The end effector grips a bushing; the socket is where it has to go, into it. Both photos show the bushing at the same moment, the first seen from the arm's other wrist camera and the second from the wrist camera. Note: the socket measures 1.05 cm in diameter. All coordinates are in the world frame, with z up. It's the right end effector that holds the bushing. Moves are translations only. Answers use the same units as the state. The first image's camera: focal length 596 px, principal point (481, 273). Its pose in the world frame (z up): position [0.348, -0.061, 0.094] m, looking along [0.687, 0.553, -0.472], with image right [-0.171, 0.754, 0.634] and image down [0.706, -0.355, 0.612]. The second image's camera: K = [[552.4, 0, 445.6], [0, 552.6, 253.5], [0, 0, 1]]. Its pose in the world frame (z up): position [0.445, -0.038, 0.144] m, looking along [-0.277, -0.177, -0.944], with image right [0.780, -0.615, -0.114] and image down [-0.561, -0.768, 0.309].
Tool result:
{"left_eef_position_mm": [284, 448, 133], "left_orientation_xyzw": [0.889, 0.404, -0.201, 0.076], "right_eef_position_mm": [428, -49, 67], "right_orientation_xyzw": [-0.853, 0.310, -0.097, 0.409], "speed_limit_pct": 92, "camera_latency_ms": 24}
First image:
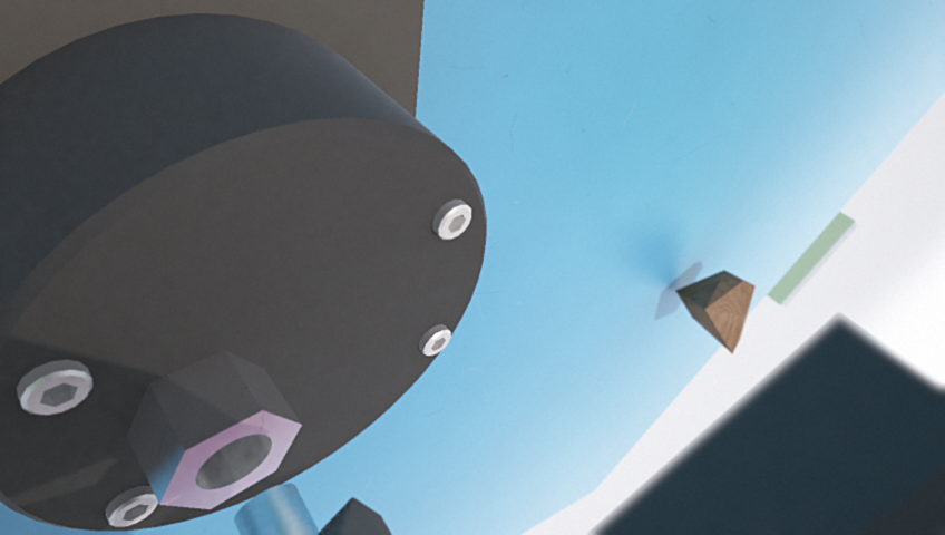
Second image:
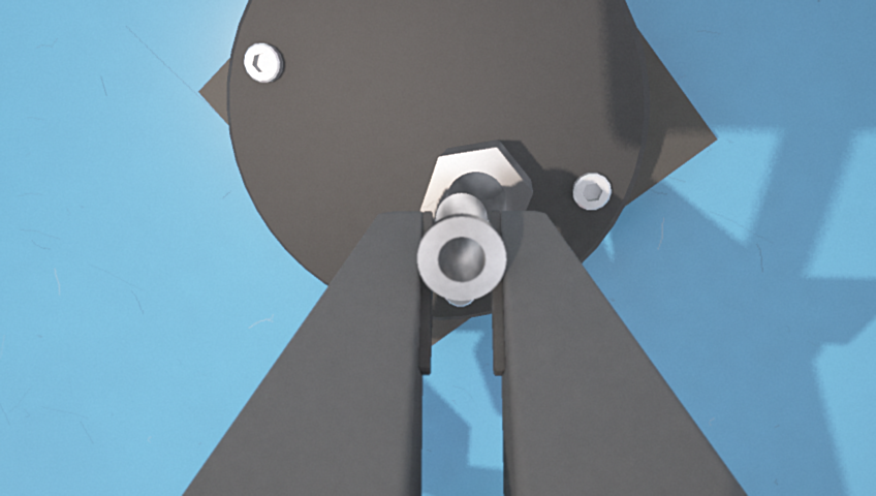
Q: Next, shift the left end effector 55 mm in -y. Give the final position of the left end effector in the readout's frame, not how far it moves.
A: [284, 393, 133]
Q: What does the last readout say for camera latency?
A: 24 ms
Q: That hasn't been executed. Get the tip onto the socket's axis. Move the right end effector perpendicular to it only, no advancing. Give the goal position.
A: [430, -49, 67]
